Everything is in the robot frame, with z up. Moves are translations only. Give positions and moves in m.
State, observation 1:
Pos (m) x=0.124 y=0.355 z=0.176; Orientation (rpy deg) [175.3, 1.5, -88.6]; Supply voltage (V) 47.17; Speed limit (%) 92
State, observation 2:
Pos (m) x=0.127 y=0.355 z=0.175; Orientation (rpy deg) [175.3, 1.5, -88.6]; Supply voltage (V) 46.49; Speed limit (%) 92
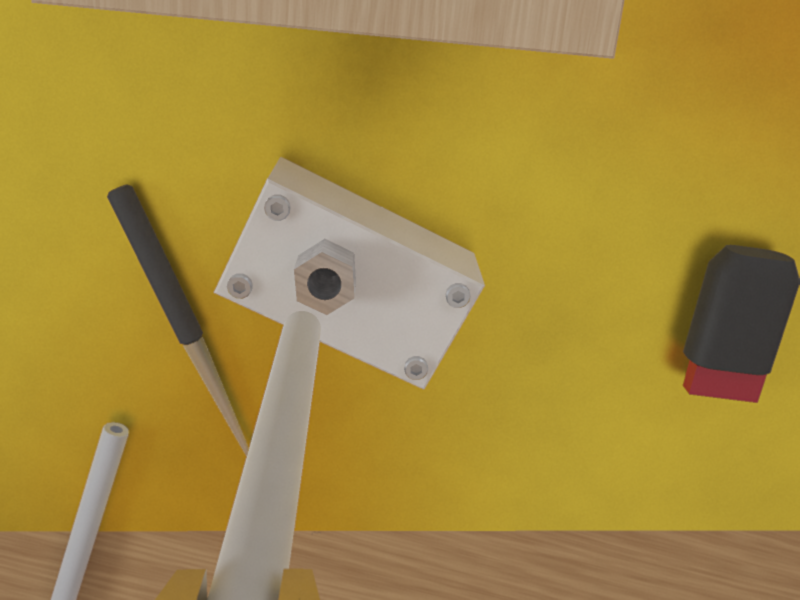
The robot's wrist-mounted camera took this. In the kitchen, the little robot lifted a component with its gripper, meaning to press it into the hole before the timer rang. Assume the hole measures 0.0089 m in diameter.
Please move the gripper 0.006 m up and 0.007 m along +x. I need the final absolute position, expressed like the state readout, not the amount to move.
x=0.134 y=0.355 z=0.181

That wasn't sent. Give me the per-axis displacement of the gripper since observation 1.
x=0.003 y=0.000 z=-0.001
